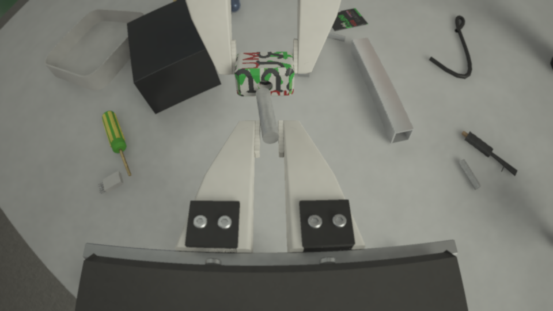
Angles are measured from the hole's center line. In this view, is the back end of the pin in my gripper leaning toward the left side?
No
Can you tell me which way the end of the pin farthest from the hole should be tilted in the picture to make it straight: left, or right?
Left
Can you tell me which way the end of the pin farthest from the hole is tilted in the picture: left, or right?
Right
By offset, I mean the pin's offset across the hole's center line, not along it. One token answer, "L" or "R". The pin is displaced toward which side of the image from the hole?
L
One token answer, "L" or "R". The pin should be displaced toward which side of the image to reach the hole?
R
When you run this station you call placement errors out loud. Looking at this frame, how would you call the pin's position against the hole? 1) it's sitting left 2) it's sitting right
1
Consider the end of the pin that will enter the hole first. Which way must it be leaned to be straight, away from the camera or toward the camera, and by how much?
Toward the camera, 5.1°
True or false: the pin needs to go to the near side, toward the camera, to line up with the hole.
True
